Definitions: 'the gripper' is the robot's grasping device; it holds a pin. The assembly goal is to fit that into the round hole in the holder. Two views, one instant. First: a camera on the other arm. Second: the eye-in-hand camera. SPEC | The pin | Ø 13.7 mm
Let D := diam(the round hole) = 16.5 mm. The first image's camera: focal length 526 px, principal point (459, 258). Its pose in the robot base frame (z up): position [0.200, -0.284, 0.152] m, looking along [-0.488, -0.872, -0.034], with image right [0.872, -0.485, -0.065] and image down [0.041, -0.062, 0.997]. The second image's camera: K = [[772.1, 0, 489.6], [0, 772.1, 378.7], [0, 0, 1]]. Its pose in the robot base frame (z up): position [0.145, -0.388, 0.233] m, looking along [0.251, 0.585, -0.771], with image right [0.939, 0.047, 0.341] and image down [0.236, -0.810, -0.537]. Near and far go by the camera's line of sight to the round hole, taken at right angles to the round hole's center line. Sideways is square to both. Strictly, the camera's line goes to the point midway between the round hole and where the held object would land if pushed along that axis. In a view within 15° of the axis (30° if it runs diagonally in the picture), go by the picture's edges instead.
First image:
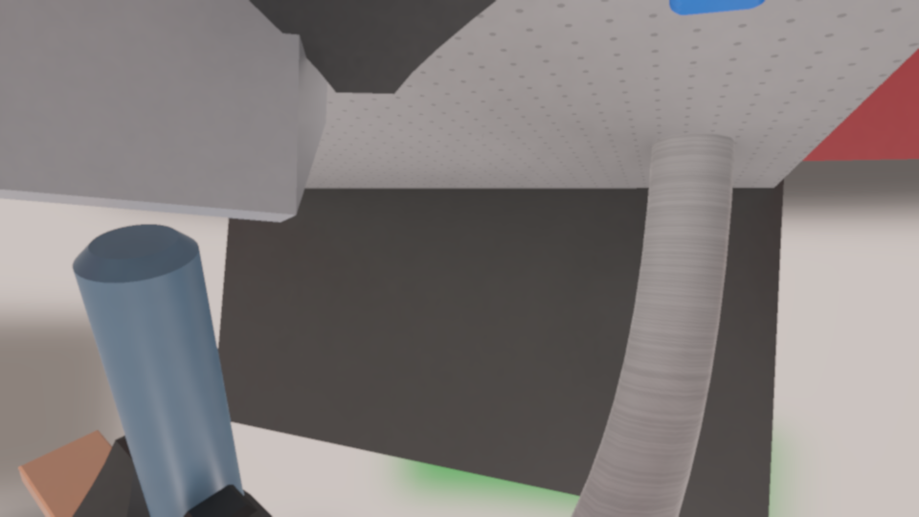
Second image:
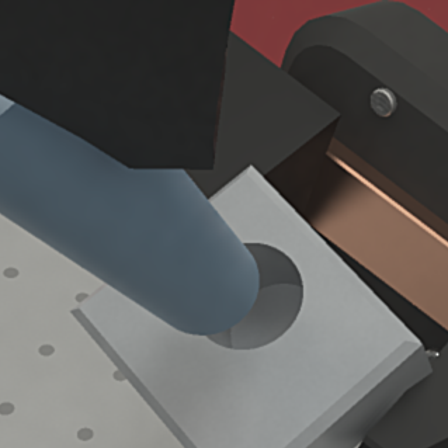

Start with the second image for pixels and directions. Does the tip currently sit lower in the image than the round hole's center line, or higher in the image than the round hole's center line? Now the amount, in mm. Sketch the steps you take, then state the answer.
Tip at (210, 287), round hole at (246, 295)
Gap along the axis ≈ 11.1 mm
Pushed straight in, it lands at (239, 315)
Its miss has a component of 20.0 px down in the image
Scale that way ≈ 6.6 px/mm
Offset = 20.0 / 6.6 = 3.0 mm
=> lower, 3.0 mm
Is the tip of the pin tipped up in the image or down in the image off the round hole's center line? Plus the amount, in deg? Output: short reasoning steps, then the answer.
Tip at (210, 287)
30 mm back along its center line: (103, 191)
If it were straight, that would be at (87, 170)
The difference has a component of 20.0 px down in the image
At about 9.99 px/mm, that's 20.0 / 9.99 = 2.0 mm
Its back end leans asin(2.0 / 30) = 4° that way, so its tip points up in the image
=> up, 4 deg
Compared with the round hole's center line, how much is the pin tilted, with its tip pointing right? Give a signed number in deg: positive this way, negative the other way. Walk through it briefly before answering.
Tip at (210, 287)
30 mm back along its center line: (103, 191)
If it were straight, that would be at (87, 170)
The difference has a component of 18.3 px right
At about 10.78 px/mm, that's 18.3 / 10.78 = 1.7 mm
Its back end leans asin(1.7 / 30) = 3° that way, so its tip points left
=> -3
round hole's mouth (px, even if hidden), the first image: (96, 158)
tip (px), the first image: (135, 240)
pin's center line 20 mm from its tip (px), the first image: (166, 367)
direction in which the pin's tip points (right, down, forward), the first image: [0.07, -0.88, -0.47]
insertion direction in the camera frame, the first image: [0.16, -0.88, -0.45]
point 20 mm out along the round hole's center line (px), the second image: (191, 237)
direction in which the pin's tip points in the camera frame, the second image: [-0.03, 0.18, 0.98]
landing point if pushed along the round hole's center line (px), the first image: (123, 153)
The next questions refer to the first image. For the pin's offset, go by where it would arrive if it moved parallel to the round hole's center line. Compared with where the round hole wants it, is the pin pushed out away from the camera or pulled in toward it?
Pushed out
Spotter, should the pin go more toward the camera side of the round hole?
Yes
